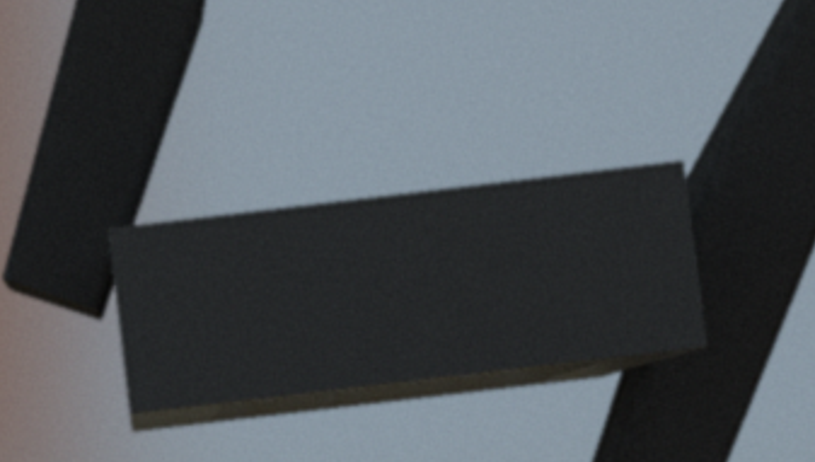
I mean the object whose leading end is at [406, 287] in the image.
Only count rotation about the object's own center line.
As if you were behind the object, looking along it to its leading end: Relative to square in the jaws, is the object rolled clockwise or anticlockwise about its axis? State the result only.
Clockwise
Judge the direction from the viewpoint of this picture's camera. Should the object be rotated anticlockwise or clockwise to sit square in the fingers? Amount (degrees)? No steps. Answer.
25 degrees clockwise
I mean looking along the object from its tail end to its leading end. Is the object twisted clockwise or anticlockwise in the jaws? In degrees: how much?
25 degrees clockwise
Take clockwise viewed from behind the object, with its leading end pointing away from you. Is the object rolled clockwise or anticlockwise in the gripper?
Clockwise
